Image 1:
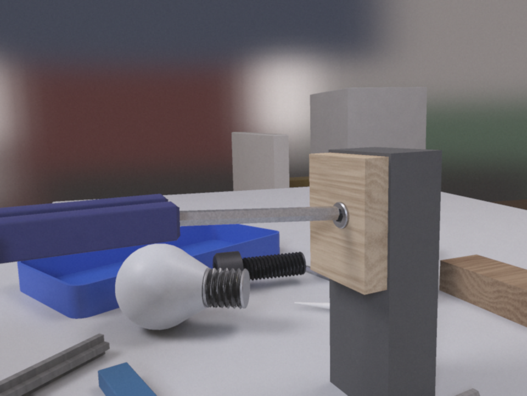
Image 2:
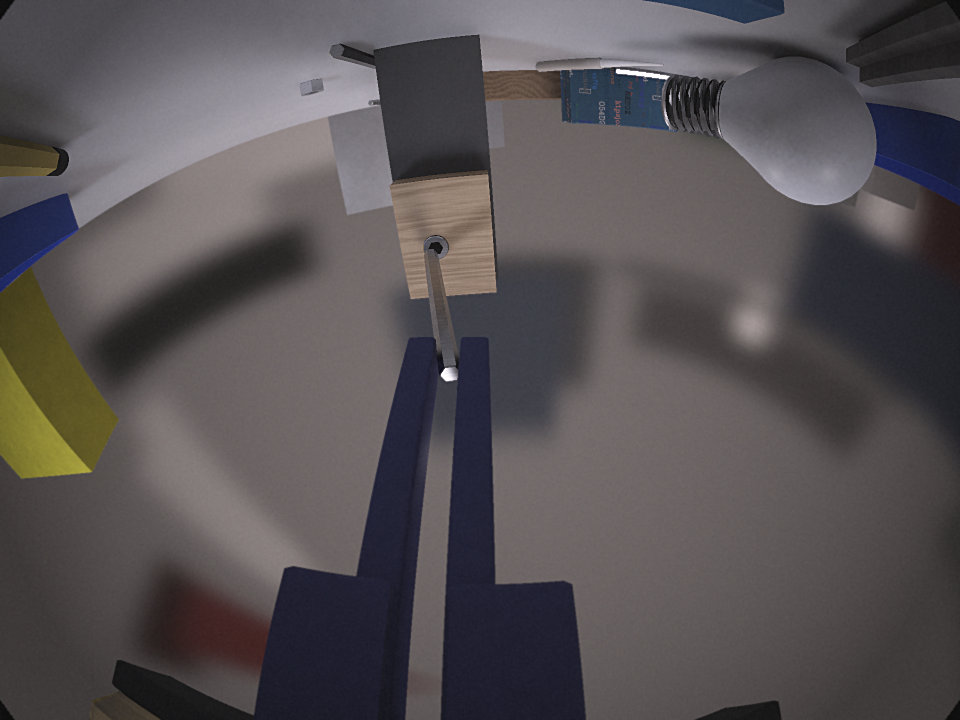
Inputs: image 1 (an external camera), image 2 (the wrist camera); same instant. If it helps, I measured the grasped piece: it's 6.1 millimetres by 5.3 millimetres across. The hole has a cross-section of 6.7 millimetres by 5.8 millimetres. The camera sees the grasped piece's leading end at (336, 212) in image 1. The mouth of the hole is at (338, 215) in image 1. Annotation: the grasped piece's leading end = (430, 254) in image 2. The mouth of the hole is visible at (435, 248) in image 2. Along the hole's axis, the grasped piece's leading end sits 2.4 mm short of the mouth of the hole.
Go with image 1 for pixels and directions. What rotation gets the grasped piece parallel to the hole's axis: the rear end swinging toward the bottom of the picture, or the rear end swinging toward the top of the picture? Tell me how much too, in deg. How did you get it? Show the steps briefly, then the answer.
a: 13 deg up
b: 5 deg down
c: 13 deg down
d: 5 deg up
Tip at (336, 212)
50 mm back along its center line: (220, 217)
If it were straight, that would be at (227, 226)
The difference has a component of 10.7 px toward the top of the picture
At about 2.61 px/mm, that's 10.7 / 2.61 = 4.1 mm
Its rear end leans asin(4.1 / 50) = 5° that way, so its tip points toward the bottom of the picture
Answer: b

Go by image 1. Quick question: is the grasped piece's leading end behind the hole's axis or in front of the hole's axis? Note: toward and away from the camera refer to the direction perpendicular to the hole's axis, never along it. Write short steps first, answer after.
Image 1: tip at (336, 212), hole at (338, 215)
Image 2: tip at (430, 254), hole at (435, 248)
Let g be the gap along the axis, d the offset away from image 1's camera, and s the offset downward in image 1
s ≈ -1.1 mm
In image 1 it looks 0.6 mm out along the axis: 0.82 g + 0.57 d = 0.6
In image 2 it looks -1.3 mm across the axis (right is positive): 0.81 d - 0.59 s = -1.3
Solving: g = 2.4 mm, d = -2.4 mm
Answer: In front

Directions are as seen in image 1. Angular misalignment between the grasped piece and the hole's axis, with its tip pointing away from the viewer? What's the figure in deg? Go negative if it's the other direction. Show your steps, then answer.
Tip at (336, 212)
50 mm back along its center line: (220, 217)
If it were straight, that would be at (227, 226)
The difference has a component of 7.6 px away from the viewer
At about 0.96 px/mm, that's 7.6 / 0.96 = 7.9 mm
Its rear end leans asin(7.9 / 50) = 9° that way, so its tip points toward the viewer
Answer: -9

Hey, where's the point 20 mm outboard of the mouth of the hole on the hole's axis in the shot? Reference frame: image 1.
(298, 220)

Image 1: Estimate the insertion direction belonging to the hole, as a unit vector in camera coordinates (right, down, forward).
[0.89, -0.09, 0.44]

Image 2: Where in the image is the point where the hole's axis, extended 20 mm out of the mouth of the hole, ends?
(430, 266)

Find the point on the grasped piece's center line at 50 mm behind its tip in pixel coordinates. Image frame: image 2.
(440, 315)

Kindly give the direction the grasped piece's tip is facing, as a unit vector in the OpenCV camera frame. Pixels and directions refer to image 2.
[-0.18, -0.64, 0.75]

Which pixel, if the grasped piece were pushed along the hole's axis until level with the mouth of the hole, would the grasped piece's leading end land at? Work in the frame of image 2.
(431, 252)

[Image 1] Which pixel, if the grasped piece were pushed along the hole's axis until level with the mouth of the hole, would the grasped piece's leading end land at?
(341, 212)

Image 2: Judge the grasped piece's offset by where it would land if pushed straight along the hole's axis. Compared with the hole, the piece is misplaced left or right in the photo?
Left

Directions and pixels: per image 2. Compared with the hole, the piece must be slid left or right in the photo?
Right
